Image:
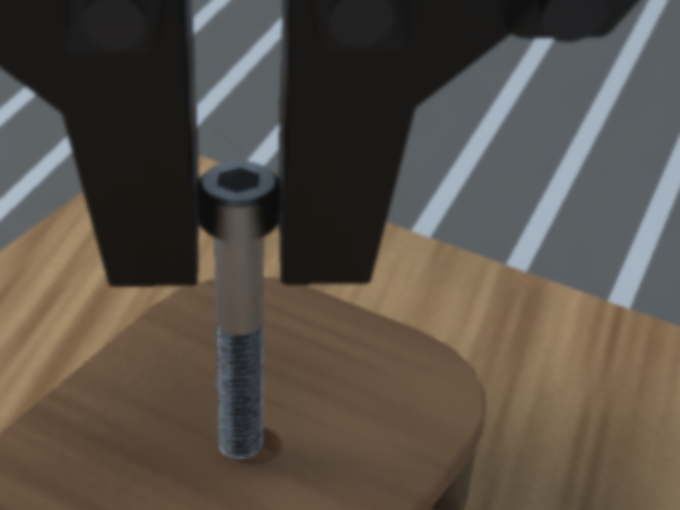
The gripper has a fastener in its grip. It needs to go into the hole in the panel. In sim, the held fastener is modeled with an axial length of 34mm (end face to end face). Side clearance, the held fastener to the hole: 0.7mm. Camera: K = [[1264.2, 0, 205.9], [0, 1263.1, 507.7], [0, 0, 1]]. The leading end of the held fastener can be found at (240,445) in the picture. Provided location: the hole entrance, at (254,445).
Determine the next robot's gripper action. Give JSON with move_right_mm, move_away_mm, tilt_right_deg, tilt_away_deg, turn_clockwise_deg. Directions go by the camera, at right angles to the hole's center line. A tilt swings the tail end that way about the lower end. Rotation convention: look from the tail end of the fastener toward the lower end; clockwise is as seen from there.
{"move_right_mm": 1.5, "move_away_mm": 1.4, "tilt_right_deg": 0, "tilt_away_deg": 0, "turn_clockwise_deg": 0}

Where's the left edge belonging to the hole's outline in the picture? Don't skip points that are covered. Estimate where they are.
(226,445)

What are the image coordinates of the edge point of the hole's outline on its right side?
(281,445)

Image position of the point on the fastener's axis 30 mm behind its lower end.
(238,214)

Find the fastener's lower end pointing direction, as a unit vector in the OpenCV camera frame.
[0.02, 0.69, 0.72]

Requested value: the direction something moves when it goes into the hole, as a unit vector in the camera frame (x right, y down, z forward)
[0.02, 0.69, 0.72]

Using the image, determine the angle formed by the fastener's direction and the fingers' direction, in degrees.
10 degrees

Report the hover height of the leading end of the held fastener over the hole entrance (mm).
1.3 mm

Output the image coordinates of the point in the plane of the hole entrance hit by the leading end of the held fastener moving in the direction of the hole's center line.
(240,453)

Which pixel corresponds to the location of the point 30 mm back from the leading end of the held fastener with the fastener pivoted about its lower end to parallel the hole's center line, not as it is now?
(238,214)
